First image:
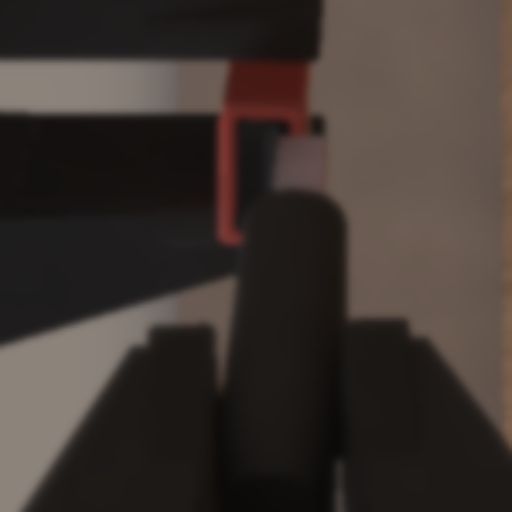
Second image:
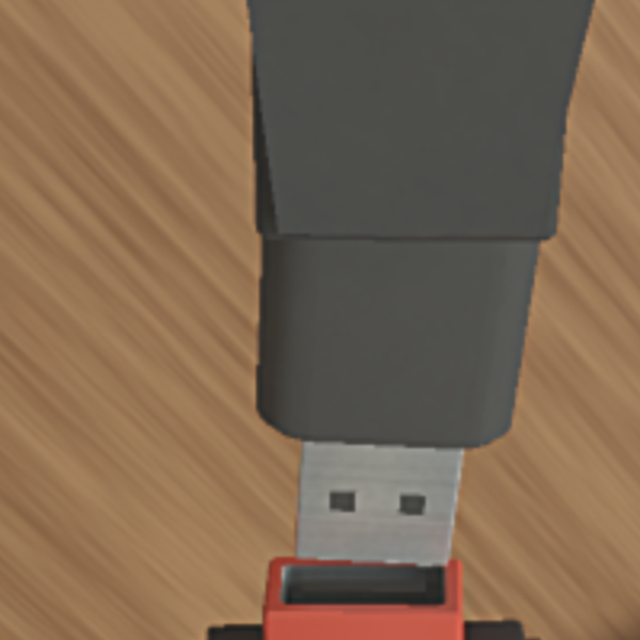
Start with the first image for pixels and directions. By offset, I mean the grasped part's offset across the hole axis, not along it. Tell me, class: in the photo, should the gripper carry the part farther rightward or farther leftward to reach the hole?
It should carry it farther leftward.
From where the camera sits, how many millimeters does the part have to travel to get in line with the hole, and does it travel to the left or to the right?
4.1 mm, to the left
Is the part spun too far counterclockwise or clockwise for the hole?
Counterclockwise
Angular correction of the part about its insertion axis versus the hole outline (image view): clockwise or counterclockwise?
clockwise
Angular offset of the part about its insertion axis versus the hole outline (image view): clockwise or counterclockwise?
counterclockwise
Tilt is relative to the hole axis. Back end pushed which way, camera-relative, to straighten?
Toward the camera.
